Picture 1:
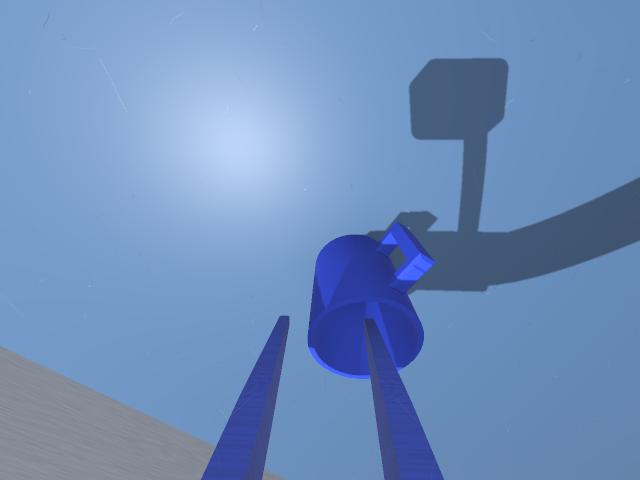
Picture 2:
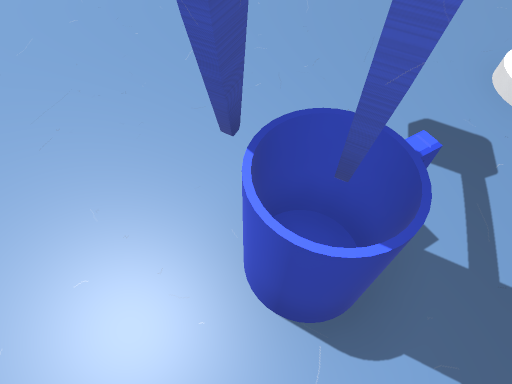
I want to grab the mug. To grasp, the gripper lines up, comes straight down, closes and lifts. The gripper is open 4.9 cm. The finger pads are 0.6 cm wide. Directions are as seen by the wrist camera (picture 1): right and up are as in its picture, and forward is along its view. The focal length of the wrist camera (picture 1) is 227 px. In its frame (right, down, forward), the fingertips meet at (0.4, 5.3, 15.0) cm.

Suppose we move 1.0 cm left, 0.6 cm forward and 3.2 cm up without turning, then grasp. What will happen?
A finger hits the mug on the way in.
